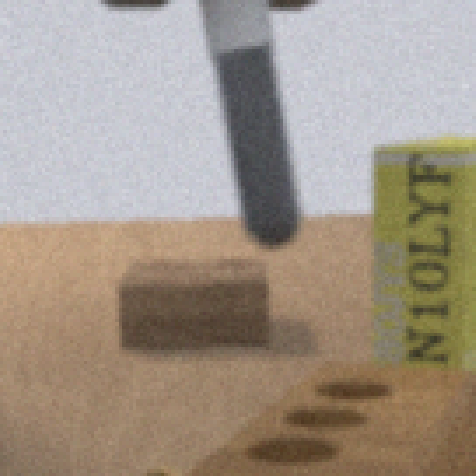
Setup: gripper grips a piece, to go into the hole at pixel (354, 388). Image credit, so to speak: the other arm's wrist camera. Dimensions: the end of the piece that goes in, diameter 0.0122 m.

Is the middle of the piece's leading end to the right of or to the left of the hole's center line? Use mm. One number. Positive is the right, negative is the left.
-14.4

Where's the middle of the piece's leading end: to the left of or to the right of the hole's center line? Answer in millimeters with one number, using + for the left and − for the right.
14.4

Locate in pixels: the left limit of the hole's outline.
x=315, y=388

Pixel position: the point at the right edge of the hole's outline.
x=393, y=388

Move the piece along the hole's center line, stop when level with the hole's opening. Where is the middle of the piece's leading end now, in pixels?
x=279, y=389

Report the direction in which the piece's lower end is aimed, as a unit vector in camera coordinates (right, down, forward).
[0.18, 0.97, 0.17]

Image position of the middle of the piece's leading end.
x=277, y=249

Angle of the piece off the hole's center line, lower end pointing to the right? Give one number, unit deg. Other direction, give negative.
10

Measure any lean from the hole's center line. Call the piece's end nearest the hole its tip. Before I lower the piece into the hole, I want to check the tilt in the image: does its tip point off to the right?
Yes

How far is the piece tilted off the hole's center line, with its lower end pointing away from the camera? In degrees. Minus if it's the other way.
-3

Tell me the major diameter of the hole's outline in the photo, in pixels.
78 px

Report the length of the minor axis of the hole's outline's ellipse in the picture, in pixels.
19 px

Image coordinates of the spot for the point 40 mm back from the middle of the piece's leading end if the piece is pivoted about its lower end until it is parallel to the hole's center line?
x=275, y=28
